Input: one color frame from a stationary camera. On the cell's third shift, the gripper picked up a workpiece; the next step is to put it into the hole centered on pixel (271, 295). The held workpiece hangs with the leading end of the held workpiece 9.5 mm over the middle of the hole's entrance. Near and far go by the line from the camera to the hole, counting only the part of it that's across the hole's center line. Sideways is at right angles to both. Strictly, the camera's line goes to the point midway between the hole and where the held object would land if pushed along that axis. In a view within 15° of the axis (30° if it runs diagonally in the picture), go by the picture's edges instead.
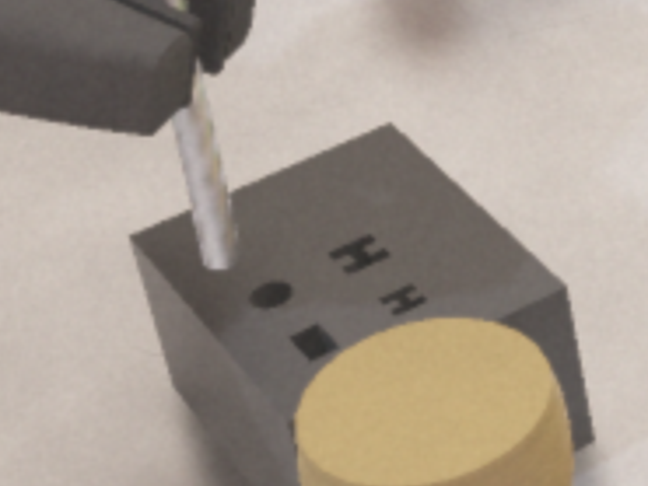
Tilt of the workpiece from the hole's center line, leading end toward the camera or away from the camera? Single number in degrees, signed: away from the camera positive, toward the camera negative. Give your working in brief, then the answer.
If it were straight, the workpiece would be seen about 55° from end-on
It's seen about 57° from end-on
Its top leans 57 - 55 = 2° away from the camera, so its leading end points toward the camera
=> -2
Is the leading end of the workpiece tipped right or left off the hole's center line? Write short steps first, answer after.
Leading end at [223, 258]
20 mm back along its center line: [193, 127]
If it were straight, that would be at [188, 132]
The difference has a component of 6.0 px right
At about 8.43 px/mm, that's 6.0 / 8.43 = 0.7 mm
Its top leans asin(0.7 / 20) = 2° that way, so its leading end points left
=> left
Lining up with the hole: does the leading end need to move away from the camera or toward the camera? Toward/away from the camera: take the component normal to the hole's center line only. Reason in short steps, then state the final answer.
Leading end at [223, 258], hole at [271, 295]
Gap along the axis ≈ 9.5 mm
Pushed straight in, it lands at [238, 315]
Its miss has a component of 11.3 px toward the camera
Scale that way ≈ 4.54 px/mm
Offset = 11.3 / 4.54 = 2.5 mm
=> away
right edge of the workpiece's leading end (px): [242, 254]
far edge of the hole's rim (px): [267, 282]
